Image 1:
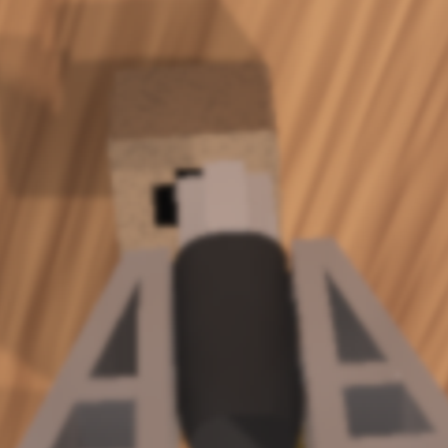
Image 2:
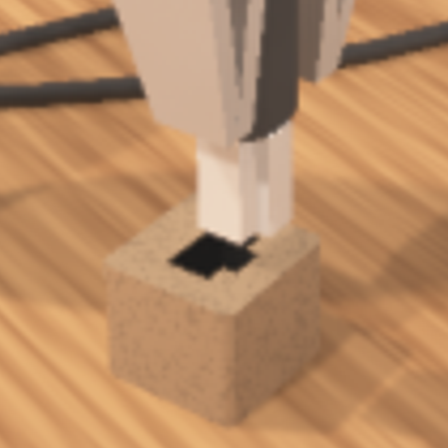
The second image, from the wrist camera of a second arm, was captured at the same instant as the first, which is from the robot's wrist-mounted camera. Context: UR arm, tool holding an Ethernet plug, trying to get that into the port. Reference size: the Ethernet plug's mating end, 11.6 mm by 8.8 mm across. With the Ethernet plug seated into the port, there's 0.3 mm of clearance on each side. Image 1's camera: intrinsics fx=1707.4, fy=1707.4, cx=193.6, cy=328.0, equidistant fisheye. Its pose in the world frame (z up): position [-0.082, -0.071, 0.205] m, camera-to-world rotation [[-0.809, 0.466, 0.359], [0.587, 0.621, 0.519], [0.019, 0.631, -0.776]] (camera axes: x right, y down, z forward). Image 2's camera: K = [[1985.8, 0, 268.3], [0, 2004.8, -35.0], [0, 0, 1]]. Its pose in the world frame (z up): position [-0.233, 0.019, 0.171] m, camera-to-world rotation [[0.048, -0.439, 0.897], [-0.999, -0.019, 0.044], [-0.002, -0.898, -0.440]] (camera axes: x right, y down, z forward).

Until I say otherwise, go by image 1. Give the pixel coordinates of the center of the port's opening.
(198, 203)
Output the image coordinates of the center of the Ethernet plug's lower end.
(225, 196)
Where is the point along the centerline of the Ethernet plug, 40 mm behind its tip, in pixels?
(241, 409)
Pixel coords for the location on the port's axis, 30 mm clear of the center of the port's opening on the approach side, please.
(203, 347)
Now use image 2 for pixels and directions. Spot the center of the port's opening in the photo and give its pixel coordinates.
(213, 249)
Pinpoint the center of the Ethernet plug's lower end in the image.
(246, 216)
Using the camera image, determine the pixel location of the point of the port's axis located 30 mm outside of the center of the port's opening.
(210, 53)
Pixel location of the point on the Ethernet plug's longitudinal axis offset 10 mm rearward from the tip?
(245, 149)
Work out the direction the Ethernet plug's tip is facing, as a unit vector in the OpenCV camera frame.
[0.01, 0.90, 0.44]
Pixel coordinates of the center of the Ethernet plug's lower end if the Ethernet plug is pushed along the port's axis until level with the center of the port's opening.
(247, 283)
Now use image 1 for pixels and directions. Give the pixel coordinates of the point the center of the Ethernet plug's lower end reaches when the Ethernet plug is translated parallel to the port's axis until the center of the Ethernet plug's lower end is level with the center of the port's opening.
(222, 150)
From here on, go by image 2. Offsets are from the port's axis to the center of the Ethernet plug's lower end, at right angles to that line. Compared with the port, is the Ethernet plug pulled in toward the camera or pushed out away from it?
Pulled in
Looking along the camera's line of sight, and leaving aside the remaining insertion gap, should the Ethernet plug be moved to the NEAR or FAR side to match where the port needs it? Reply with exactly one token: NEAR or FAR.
FAR
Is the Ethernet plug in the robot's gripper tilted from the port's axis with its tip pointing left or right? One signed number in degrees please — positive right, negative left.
0
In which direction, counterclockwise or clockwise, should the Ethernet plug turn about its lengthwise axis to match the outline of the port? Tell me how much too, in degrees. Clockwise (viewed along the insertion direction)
0°
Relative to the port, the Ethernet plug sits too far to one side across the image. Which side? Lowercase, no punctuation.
right
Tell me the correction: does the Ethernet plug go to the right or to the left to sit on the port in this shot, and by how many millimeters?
To the left, 4 millimeters
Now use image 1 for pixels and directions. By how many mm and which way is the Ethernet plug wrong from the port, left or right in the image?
4 mm right
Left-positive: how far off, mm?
-4 mm
